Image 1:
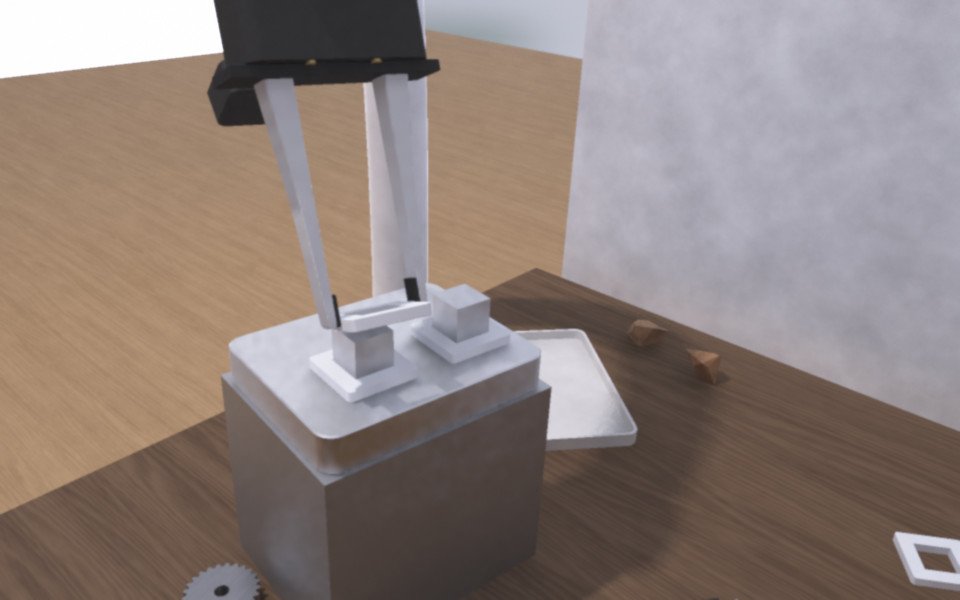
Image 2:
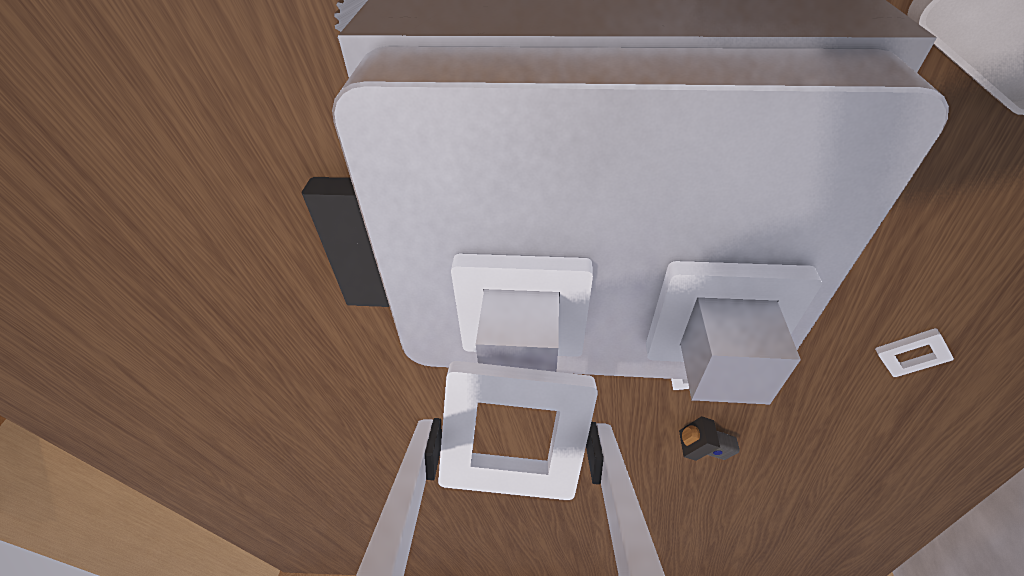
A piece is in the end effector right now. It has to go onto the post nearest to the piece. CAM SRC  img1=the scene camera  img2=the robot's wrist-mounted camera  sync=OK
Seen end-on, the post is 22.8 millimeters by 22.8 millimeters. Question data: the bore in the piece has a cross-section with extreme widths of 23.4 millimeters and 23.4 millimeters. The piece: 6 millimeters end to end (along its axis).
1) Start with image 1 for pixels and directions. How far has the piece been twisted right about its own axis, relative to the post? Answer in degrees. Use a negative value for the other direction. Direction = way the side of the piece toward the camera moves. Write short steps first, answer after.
Across its leading end, its midline runs from x=337, y=330 to x=415, y=313
Matched to the post, that would run from x=339, y=331 to x=412, y=313
So it's rolled about 7° left
Answer: -7
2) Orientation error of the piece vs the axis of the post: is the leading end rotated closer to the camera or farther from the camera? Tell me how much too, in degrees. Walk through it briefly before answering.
If it were straight, the piece would be seen about 62° from end-on
It's seen about 83° from end-on
Its rear end leans 83 - 62 = 21° farther from the camera, so its leading end points closer to the camera
Answer: closer, 21°
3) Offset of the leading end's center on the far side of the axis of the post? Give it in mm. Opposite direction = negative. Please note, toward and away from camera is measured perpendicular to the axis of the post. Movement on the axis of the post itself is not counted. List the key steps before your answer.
Image 1: leading end at x=377, y=321, post at x=362, y=327
Image 2: leading end at x=514, y=426, post at x=517, y=369
Let g be the gap along the axis, d the offset away from image 1's camera, and s the offset to the right in image 1
s ≈ 7.5 mm
In image 1 it looks 2.6 mm out along the axis: 0.88 g + 0.48 d = 2.6
In image 2 it looks 16.7 mm out along the axis: 0.83 g - 0.49 d + 0.26 s = 16.7
Solving: g = 10.1 mm, d = -13.0 mm
Answer: -13.0
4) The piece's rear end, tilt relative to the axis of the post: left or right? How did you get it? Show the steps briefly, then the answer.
Leading end at x=377, y=321
10 mm back along its center line: x=373, y=301
If it were straight, that would be at x=377, y=303
The difference has a component of 3.2 px left
At about 2.07 px/mm, that's 3.2 / 2.07 = 1.5 mm
Its rear end leans asin(1.5 / 10) = 9° that way, so its leading end points right
Answer: left
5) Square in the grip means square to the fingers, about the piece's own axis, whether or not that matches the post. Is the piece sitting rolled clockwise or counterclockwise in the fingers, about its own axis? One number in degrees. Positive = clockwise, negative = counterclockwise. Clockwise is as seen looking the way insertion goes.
6
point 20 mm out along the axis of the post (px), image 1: x=361, y=292
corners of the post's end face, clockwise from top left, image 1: x=331, y=324, x=369, y=313, x=393, y=330, x=354, y=343
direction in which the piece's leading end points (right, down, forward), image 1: [0.16, 0.98, 0.11]
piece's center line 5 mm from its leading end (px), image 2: x=514, y=437
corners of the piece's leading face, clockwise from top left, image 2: x=449, y=359, x=595, y=375, x=571, y=486, x=440, y=472
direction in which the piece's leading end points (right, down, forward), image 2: [0.02, -0.40, 0.92]
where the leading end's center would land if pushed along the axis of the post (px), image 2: x=516, y=396
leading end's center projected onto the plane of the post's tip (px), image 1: x=377, y=339
